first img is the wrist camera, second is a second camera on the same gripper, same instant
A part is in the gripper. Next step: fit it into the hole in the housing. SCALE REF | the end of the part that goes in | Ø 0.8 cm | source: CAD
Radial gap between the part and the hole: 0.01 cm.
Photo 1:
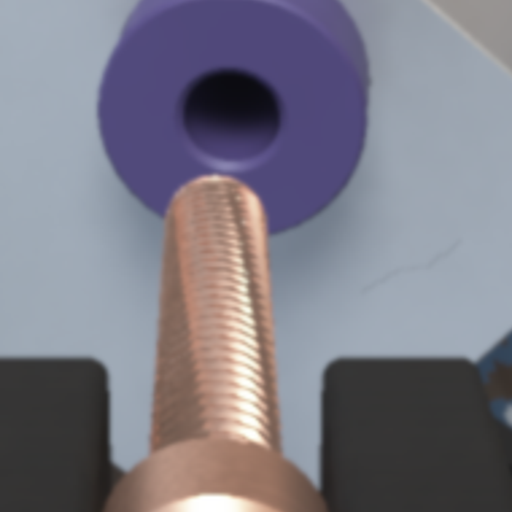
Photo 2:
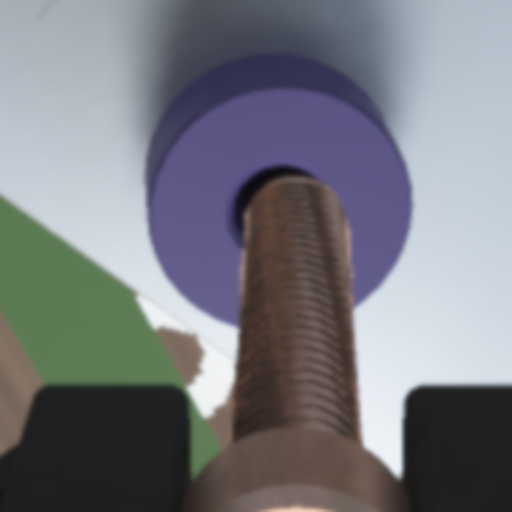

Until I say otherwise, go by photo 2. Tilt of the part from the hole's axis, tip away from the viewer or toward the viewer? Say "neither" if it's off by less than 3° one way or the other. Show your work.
Tip at (296, 221)
30 mm back along its center line: (296, 424)
If it were straight, that would be at (351, 405)
The difference has a component of 4.5 px away from the viewer
At about 14.98 px/mm, that's 4.5 / 14.98 = 0.3 mm
Its back end leans asin(0.3 / 30) = 1° that way, so its tip points toward the viewer
Final answer: neither

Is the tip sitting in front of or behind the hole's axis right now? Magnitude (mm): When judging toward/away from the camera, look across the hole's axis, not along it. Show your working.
Photo 2: tip at (296, 221), hole at (281, 212)
Photo 1: tip at (215, 220), hole at (230, 120)
Let g be the gap along the axis, d the offset away from photo 2's camera, and s the offset to the right in photo 2
s ≈ 1.0 mm
In photo 2 it looks 0.9 mm out along the axis: 0.37 g + 0.93 d - 0.01 s = 0.9
In photo 1 it looks 7.8 mm out along the axis: 0.4 g - 0.81 d + 0.42 s = 7.8
Solving: g = 11.3 mm, d = -3.5 mm
Final answer: In front, 3.5 mm

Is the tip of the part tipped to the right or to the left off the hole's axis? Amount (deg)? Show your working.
Tip at (296, 221)
30 mm back along its center line: (296, 424)
If it were straight, that would be at (351, 405)
The difference has a component of 57.8 px to the left
At about 16.87 px/mm, that's 57.8 / 16.87 = 3.4 mm
Its back end leans asin(3.4 / 30) = 7° that way, so its tip points to the right
Final answer: Right, 7°

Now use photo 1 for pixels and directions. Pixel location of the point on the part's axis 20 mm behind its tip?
(215, 347)

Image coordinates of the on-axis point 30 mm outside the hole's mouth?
(185, 298)

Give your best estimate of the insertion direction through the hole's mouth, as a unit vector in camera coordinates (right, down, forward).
[0.11, -0.37, 0.92]

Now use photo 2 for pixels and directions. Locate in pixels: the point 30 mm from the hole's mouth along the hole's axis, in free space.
(326, 374)

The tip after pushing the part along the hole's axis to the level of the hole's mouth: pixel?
(281, 172)

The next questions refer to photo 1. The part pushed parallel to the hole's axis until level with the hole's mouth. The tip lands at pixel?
(230, 160)

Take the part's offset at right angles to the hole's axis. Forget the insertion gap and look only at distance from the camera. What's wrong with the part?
Too far from the camera.

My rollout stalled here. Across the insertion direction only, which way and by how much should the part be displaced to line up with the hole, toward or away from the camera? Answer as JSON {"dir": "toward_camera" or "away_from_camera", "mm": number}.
{"dir": "toward_camera", "mm": 3.6}
